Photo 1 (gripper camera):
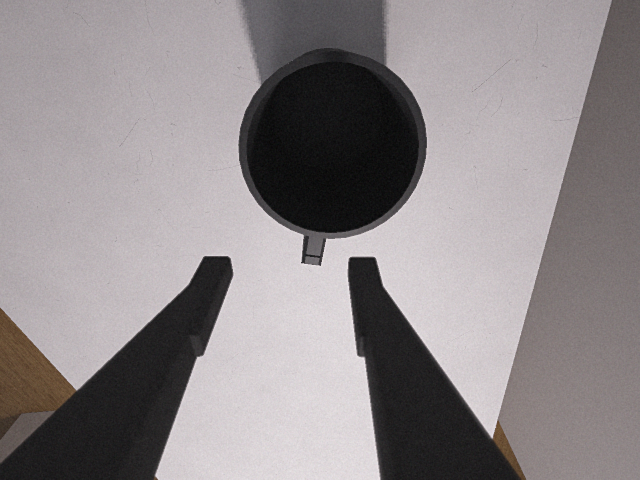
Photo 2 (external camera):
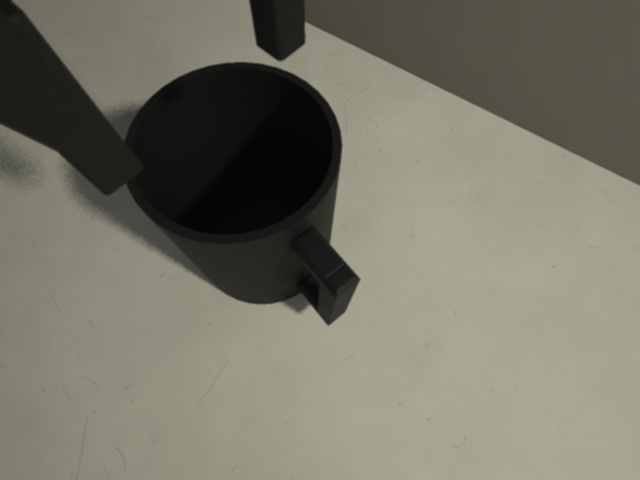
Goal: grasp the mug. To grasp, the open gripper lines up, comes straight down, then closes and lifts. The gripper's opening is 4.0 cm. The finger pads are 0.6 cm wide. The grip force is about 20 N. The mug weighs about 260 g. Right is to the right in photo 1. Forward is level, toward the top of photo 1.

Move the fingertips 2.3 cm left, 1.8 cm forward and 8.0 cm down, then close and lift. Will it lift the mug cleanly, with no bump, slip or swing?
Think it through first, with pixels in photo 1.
Open fingertips: [219, 149] and [294, 150]
Their height above the table: 7.1 cm
Way in: clear.
The fingers overlap it by 3.0 cm from their tips.
Width at the pads: 0.4 cm
Once gripped, the pads press on it head-on.
Weight: about 260 g
Center of mass: [327, 139], 3.9 cm horizontally from the middle of where it's gripped
The pads can hold that.
Answer: Yes

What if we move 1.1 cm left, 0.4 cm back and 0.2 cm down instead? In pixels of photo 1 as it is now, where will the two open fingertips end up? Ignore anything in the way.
[203, 271] and [315, 272]

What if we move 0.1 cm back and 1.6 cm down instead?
[242, 245] and [344, 245]

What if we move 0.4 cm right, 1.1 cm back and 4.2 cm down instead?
[265, 231] and [349, 232]

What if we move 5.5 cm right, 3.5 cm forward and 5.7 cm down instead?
[376, 125] and [466, 126]
